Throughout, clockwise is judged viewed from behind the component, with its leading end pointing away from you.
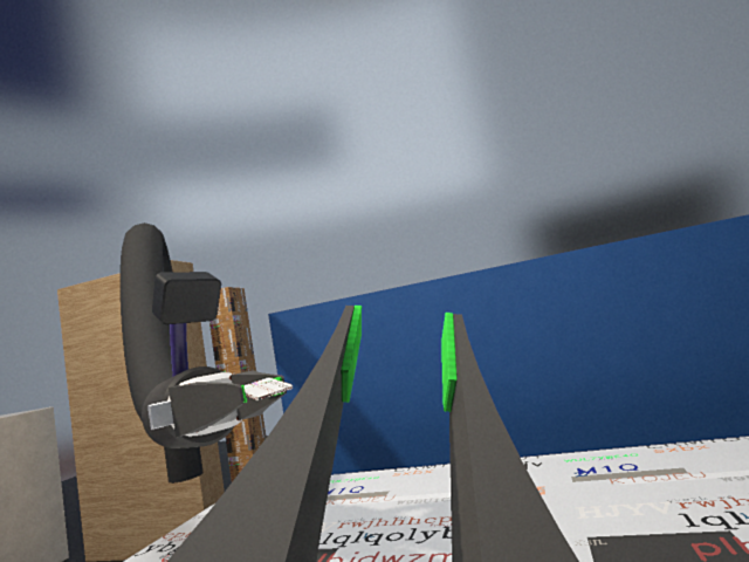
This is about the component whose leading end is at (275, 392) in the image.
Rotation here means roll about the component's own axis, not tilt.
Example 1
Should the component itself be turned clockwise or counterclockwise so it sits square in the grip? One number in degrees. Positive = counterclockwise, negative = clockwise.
5
